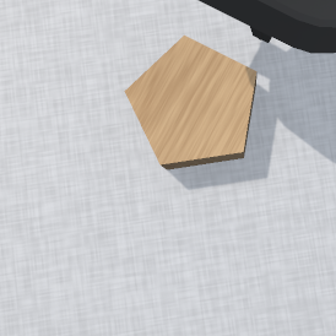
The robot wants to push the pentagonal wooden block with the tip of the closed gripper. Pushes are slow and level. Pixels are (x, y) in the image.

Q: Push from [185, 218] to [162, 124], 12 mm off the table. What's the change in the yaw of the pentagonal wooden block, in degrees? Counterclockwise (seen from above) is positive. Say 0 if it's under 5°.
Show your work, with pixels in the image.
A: In the image, it goes mostly up.
The center of mass is at [196, 107].
The push's line passes left of the center of mass.
Pushing up, left of the center of mass, turns it clockwise.
Answer: -30
